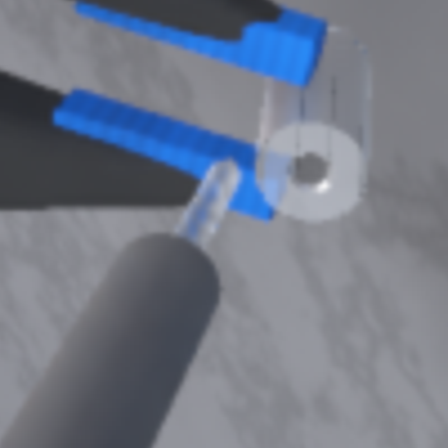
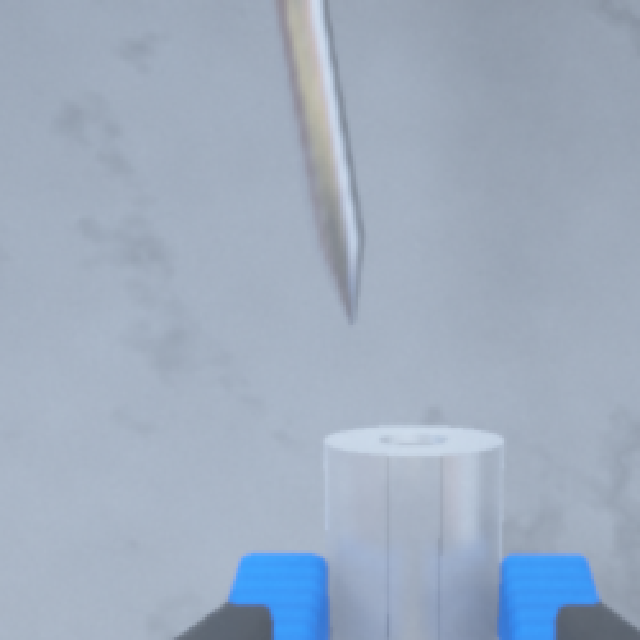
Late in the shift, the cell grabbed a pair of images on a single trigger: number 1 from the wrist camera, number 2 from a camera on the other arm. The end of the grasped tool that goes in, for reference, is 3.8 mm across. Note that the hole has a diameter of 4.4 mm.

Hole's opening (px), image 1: (311,172)
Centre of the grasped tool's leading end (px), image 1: (232,161)
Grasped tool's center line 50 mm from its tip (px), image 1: (145,322)
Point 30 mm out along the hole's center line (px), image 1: (300,299)
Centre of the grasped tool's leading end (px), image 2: (352,323)
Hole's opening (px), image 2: (414,439)
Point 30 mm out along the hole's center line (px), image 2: (414,20)
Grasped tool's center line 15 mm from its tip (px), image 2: (312,87)
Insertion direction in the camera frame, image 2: [0.00, 0.95, 0.31]
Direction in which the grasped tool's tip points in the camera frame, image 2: [0.15, 0.89, 0.42]
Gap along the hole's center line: 10 mm
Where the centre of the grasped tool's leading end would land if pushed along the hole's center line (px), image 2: (354,463)
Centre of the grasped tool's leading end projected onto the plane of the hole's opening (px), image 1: (238,124)

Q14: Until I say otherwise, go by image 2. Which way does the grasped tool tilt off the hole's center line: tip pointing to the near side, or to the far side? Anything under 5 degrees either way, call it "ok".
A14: Far side

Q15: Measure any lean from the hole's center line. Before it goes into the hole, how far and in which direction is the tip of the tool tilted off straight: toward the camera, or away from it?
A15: 7° away from the camera

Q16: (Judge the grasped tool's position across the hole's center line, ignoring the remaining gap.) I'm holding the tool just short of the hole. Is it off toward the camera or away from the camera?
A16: It's off toward the camera.

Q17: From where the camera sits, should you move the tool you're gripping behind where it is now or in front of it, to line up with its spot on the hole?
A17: Behind

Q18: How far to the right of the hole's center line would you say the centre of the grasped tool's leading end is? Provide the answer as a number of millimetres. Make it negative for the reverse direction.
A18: -4

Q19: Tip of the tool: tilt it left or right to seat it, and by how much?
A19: Left by 9°

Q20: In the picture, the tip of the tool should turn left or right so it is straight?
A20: left

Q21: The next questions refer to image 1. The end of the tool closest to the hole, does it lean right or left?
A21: It leans right.

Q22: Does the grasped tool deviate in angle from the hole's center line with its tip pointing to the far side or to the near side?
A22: Far side

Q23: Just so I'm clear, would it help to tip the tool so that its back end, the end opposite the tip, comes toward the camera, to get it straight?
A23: No
